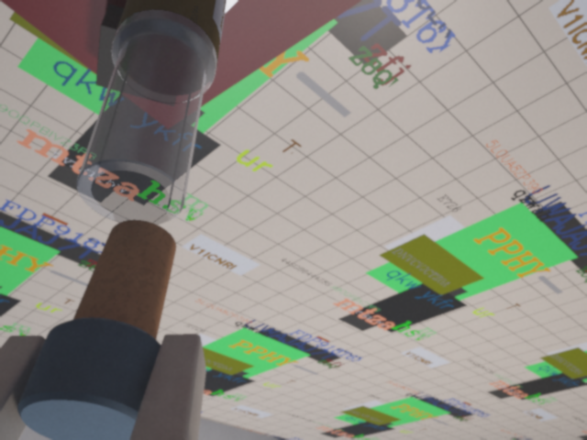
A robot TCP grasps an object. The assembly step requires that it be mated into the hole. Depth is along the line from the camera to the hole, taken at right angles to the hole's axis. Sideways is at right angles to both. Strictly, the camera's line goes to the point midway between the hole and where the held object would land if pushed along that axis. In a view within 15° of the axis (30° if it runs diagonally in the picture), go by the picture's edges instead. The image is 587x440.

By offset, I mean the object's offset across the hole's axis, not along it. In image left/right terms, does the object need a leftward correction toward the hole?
Yes
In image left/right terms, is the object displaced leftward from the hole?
No
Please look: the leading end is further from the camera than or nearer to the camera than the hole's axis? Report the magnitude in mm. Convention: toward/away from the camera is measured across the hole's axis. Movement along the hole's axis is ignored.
further, 11.0 mm
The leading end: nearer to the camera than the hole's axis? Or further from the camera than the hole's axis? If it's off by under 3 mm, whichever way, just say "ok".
further
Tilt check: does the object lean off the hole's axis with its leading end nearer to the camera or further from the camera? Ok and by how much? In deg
further, 6 degrees
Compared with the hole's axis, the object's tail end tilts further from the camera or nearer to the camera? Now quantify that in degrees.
nearer, 6 degrees
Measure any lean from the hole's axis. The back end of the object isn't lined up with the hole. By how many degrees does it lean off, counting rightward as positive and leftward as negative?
-4°
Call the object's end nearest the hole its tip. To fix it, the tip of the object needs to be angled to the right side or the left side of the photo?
It needs to be angled to the left side.
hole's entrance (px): (131, 196)
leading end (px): (143, 242)
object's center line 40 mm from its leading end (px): (92, 401)
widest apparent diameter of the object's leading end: 68 px
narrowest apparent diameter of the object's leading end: 41 px
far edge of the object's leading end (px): (138, 261)
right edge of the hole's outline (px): (170, 204)
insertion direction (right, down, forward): [0.01, -0.80, 0.60]
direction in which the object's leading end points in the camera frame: [0.05, -0.72, 0.69]
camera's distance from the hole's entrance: 12.7 cm
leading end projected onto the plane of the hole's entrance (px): (146, 226)
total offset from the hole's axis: 12.0 mm
